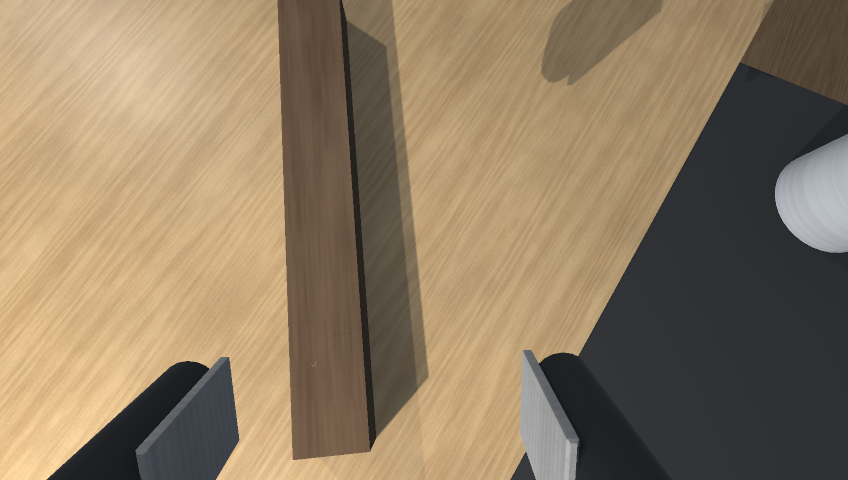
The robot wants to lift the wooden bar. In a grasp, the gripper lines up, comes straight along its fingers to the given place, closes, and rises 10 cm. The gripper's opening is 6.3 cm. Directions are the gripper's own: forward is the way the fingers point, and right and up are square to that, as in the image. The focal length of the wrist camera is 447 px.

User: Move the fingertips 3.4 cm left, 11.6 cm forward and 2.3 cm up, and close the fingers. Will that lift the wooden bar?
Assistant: Yes

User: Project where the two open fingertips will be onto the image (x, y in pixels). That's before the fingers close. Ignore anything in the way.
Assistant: [257, 214] and [393, 211]

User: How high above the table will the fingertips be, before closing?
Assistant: 0.9 cm

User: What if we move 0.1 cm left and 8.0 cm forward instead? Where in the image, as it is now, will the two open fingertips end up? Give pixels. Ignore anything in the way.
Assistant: [312, 283] and [471, 280]

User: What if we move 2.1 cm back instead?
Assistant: [186, 468] and [548, 459]
